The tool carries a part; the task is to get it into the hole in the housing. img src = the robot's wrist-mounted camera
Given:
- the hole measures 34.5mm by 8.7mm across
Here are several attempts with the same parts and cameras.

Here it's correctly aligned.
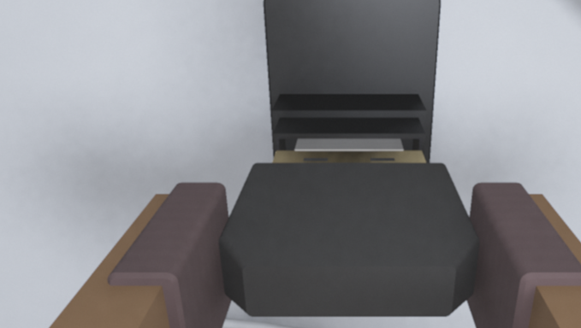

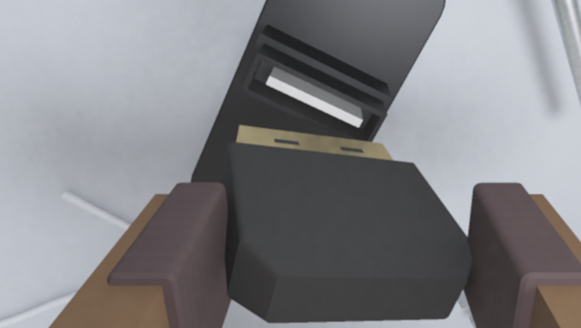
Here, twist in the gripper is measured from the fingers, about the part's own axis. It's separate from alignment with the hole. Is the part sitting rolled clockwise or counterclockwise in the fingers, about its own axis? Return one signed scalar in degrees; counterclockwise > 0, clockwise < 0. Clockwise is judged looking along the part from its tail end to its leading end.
-17
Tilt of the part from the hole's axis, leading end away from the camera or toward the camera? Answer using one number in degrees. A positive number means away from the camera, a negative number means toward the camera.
-6
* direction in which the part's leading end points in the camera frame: [-0.27, -0.51, 0.82]

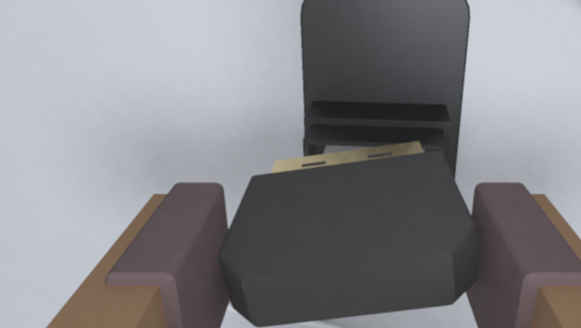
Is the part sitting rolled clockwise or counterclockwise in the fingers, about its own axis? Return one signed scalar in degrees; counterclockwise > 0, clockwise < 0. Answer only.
8
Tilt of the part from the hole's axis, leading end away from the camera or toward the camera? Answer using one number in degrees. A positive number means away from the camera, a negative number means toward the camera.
1
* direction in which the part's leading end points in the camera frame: [0.00, -0.39, 0.92]

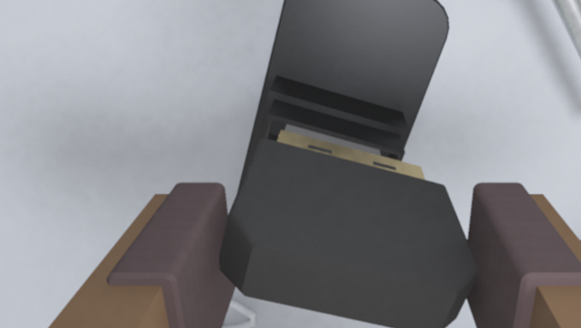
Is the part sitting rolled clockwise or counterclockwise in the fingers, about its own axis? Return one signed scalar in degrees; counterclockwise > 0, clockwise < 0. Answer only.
-16
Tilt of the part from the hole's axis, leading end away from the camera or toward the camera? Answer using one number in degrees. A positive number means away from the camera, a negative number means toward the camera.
0
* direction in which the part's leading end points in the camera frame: [-0.01, -0.41, 0.91]

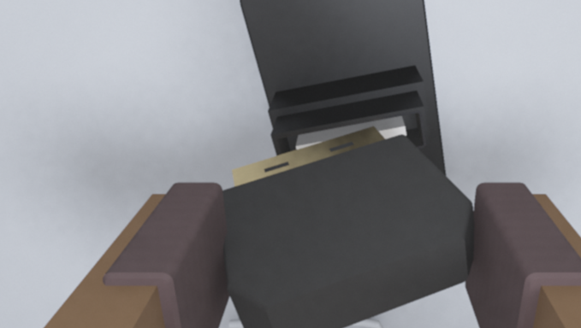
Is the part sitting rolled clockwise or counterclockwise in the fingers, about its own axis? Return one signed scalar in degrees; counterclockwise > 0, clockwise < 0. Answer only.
11
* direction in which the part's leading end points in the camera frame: [-0.29, -0.42, 0.86]

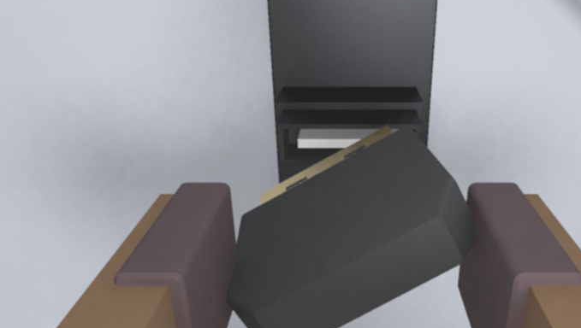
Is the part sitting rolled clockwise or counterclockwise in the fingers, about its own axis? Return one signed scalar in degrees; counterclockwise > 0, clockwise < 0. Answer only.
28
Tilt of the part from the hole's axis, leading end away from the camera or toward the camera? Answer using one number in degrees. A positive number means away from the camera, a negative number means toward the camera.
4
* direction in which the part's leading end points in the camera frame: [-0.12, -0.34, 0.93]

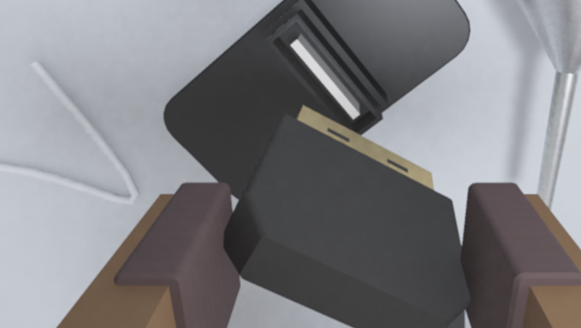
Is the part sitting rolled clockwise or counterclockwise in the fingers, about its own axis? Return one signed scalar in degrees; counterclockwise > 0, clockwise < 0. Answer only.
-29
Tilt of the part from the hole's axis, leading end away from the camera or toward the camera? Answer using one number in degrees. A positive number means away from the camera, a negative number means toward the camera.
-7
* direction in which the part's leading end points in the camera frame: [0.08, -0.48, 0.87]

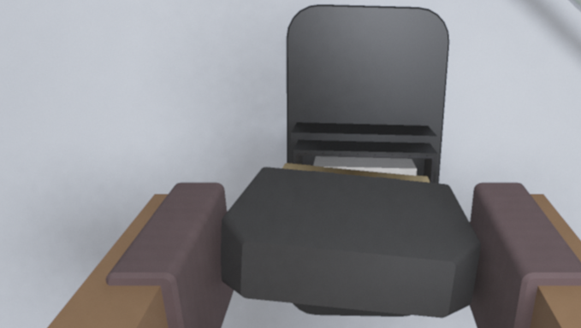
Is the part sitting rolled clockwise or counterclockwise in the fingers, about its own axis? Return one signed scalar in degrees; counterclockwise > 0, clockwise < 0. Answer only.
-5
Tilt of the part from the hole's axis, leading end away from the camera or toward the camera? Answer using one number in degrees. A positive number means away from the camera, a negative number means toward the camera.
0
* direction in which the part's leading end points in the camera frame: [0.04, -0.24, 0.97]
